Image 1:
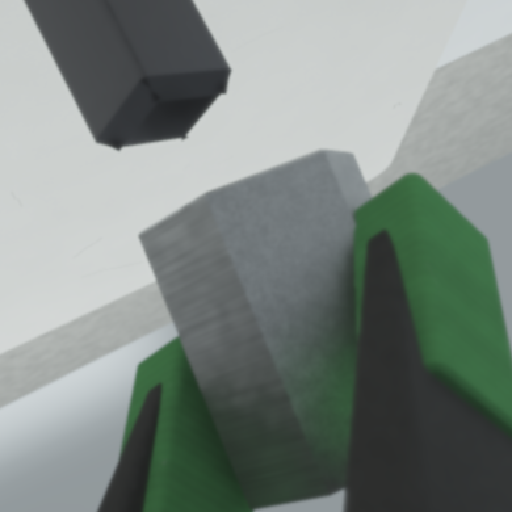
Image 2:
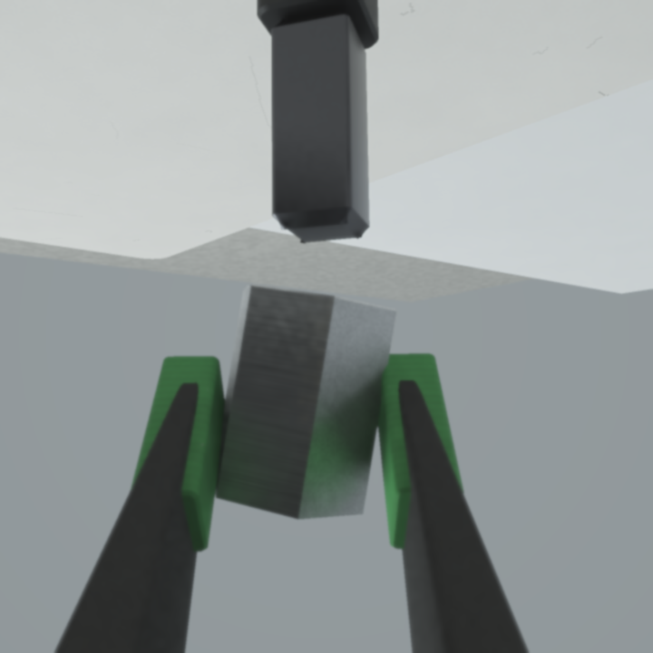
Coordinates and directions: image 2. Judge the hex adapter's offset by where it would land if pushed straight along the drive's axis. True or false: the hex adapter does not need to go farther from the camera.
True

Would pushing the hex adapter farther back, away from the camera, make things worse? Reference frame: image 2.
Yes

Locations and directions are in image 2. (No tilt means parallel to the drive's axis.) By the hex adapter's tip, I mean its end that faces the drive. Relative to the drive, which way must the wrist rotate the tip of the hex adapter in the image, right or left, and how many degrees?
Left, 10 degrees

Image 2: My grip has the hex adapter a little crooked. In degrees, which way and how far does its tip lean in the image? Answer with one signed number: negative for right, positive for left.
-10°

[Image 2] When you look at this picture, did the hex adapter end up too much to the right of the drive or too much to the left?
left

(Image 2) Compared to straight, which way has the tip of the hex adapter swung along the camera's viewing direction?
Toward the camera

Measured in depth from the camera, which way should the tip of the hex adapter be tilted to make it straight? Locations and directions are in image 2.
Away from the camera
